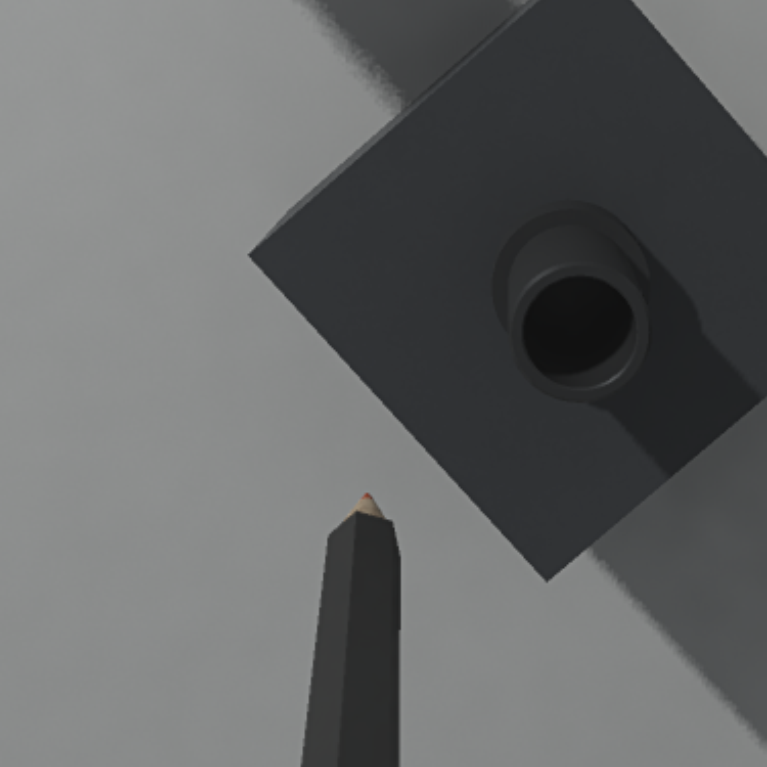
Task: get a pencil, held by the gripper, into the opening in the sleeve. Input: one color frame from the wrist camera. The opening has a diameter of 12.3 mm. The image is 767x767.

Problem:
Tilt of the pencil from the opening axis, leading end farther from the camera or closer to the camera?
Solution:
closer
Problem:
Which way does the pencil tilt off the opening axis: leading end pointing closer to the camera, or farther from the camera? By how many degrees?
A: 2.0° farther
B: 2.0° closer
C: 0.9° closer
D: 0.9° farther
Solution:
B
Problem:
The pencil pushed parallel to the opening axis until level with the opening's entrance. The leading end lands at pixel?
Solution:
(373, 474)
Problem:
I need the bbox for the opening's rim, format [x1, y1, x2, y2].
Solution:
[523, 277, 636, 388]
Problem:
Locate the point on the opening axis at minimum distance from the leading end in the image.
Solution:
(583, 349)
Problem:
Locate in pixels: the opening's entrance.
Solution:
(580, 333)
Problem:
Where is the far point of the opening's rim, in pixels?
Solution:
(575, 388)
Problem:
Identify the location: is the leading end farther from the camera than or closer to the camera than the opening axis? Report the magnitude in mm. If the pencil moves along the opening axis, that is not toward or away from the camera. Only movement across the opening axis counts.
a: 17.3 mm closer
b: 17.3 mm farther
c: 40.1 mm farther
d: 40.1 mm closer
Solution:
b
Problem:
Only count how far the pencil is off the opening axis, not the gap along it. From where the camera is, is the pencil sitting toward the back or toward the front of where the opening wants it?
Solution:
back
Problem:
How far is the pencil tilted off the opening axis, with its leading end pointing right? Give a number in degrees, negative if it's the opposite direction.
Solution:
-4.3
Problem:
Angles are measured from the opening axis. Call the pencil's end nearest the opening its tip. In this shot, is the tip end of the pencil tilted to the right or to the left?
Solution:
It's tilted to the left.
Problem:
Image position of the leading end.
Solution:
(367, 496)
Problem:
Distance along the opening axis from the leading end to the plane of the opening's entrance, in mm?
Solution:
Unclear when looking along the axis: about 0 to 13 mm. A side view would help.
